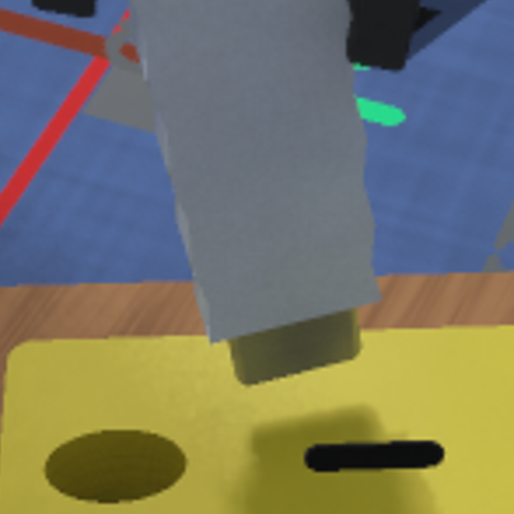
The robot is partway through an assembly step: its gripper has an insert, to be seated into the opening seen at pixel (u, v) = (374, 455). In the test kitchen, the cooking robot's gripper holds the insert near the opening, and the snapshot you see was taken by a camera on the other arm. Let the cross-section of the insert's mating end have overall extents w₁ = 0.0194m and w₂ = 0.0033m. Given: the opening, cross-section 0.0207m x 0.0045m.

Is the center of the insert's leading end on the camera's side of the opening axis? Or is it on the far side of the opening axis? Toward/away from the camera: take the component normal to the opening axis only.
far side
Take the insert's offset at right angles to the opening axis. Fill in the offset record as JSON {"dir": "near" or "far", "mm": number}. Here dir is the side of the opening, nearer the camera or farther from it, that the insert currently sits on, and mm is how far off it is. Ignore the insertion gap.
{"dir": "far", "mm": 11.9}
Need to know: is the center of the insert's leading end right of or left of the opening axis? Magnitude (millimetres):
left, 10.6 mm
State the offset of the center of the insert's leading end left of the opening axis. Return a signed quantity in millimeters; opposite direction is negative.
+10.6
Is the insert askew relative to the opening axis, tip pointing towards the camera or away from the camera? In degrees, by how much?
towards, 1 degree
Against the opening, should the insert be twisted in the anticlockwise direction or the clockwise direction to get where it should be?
clockwise
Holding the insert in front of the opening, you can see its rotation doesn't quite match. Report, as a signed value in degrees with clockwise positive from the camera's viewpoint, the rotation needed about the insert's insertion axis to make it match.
+13 degrees
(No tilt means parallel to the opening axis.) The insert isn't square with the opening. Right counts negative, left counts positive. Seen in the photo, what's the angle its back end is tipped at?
4°
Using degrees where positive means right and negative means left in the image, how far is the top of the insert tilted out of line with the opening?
-4°
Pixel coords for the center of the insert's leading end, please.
[299, 365]
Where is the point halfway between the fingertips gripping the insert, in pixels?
[223, 3]
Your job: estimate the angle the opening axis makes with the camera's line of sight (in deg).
37 degrees
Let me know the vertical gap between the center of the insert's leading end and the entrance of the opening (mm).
7.3 mm
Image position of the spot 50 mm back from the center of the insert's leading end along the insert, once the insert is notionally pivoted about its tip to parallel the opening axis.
[280, 99]
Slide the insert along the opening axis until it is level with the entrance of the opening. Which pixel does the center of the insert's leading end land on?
[301, 395]
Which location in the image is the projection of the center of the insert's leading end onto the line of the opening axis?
[374, 426]
